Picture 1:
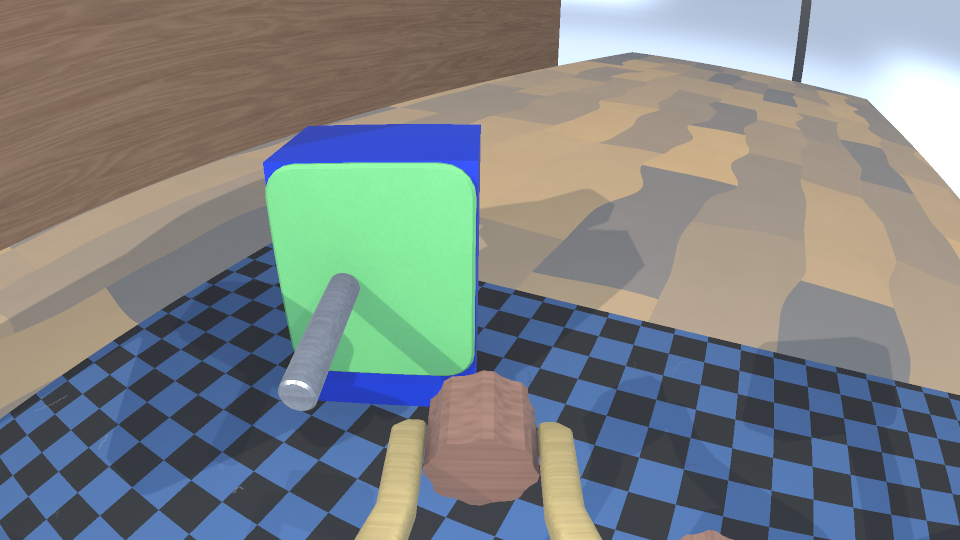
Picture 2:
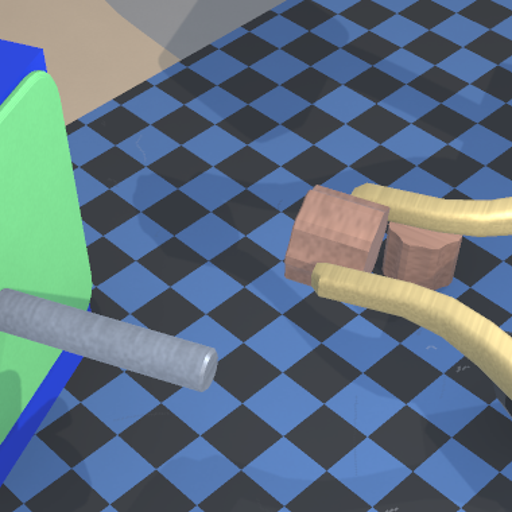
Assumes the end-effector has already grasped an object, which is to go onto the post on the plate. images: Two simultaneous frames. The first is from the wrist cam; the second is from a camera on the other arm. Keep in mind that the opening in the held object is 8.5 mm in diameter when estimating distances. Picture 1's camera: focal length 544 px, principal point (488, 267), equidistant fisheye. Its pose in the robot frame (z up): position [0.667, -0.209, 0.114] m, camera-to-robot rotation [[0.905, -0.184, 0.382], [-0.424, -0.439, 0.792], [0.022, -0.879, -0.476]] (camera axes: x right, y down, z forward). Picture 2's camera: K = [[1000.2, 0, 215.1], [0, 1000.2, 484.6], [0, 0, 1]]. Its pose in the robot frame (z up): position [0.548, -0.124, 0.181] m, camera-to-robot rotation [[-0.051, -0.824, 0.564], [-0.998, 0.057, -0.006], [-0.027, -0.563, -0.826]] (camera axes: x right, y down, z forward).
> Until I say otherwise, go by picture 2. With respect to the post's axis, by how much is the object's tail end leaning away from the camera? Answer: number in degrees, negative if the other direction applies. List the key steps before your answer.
If it were straight, the object would be seen about 77° from end-on
It's seen about 80° from end-on
Its tail end leans 80 - 77 = 3° away from the camera, so its leading end points toward the camera
Answer: +3
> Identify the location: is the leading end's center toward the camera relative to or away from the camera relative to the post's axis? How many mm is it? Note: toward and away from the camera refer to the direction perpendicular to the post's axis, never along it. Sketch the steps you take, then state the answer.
Picture 2: leading end at (300, 231), post at (210, 371)
Picture 1: leading end at (482, 406), post at (296, 397)
Let g be the gap along the axis, d the offset away from picture 2's camera, and s the offset downward in picture 2
s ≈ -29.1 mm
In picture 2 it looks 9.1 mm out along the axis: 0.96 g + 0.27 d + 0.02 s = 9.1
In picture 1 it looks 30.5 mm across the axis (right is positive): 0.94 d - 0.34 s = 30.5
Solving: g = 3.9 mm, d = 21.9 mm
Answer: 21.9 mm away
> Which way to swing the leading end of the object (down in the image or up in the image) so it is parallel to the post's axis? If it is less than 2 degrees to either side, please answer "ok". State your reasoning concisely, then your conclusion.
Leading end at (300, 231)
10 mm back along its center line: (348, 247)
If it were straight, that would be at (349, 244)
The difference has a component of 2.6 px down in the image
At about 5.36 px/mm, that's 2.6 / 5.36 = 0.5 mm
Its tail end leans asin(0.5 / 10) = 3° that way, so its leading end points up in the image
Answer: down
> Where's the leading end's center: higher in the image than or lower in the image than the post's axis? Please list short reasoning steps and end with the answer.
Leading end at (300, 231), post at (210, 371)
Gap along the axis ≈ 3.9 mm
Pushed straight on, it lands at (281, 226)
Its miss has a component of 157.5 px up in the image
Scale that way ≈ 5.42 px/mm
Offset = 157.5 / 5.42 = 29.1 mm
Answer: higher
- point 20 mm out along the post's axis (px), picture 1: (265, 474)
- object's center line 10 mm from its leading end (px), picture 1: (481, 450)
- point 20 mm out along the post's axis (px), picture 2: (315, 402)
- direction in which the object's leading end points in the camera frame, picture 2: [-0.92, -0.34, 0.17]
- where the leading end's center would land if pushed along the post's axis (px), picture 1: (482, 392)
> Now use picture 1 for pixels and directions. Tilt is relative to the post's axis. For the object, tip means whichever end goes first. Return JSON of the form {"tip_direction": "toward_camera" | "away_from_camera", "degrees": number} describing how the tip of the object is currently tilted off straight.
{"tip_direction": "toward_camera", "degrees": 4}
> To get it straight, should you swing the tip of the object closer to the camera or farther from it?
farther
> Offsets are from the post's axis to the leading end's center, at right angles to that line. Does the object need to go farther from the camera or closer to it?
Farther from the camera, by 12.8 mm.
